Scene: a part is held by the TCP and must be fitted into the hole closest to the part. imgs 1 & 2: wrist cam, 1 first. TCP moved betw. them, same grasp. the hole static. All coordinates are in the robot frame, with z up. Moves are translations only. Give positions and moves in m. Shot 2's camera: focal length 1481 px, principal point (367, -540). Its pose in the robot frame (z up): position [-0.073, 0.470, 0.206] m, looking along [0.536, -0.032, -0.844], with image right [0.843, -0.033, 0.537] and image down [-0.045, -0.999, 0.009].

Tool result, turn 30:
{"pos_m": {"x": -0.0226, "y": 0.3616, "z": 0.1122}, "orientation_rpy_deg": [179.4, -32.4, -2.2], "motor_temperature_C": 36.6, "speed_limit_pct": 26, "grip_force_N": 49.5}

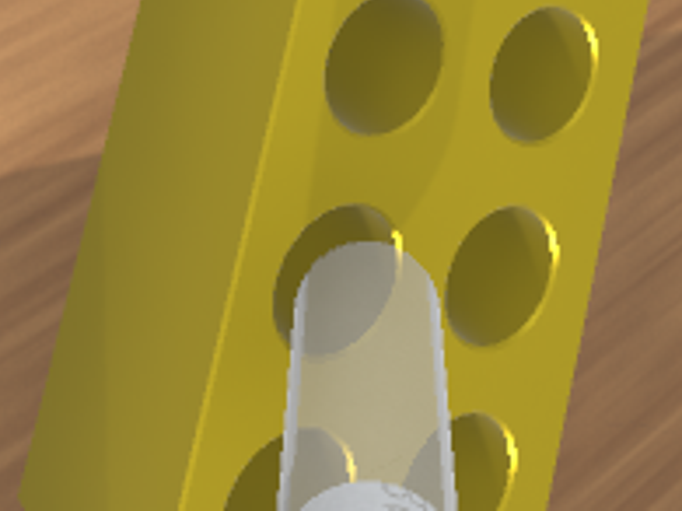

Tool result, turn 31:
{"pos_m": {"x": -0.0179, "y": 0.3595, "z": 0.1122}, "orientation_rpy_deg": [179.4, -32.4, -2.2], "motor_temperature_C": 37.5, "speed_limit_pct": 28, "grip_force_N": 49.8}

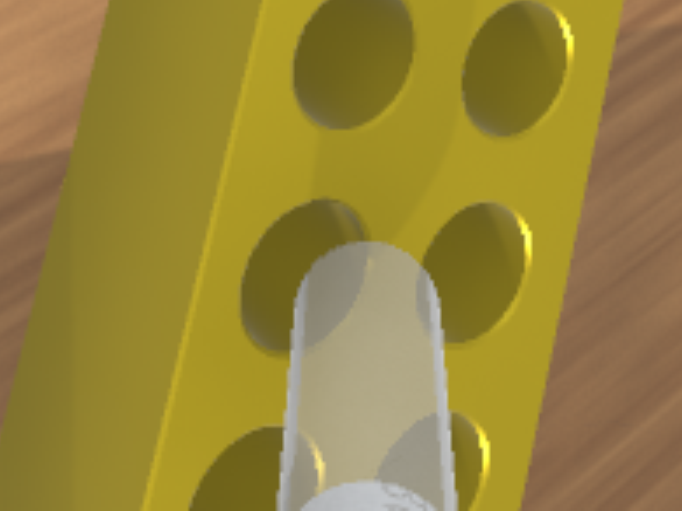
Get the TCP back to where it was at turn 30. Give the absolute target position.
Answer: {"x": -0.0226, "y": 0.3616, "z": 0.1122}

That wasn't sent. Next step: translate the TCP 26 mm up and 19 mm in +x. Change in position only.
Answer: {"x": 0.0190, "y": 0.0000, "z": 0.0260}
